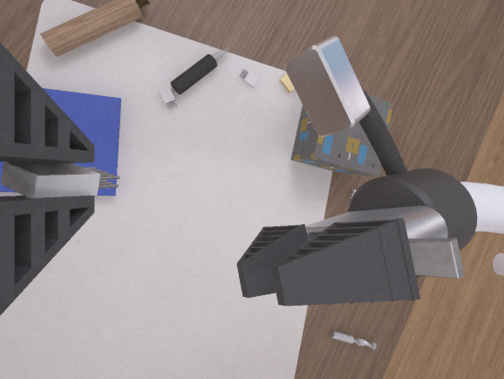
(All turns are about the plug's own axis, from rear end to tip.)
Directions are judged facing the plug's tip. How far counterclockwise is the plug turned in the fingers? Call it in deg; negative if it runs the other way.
16

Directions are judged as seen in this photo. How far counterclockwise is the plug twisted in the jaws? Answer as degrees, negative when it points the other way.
-16

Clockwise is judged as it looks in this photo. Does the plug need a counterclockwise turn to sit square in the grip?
Yes
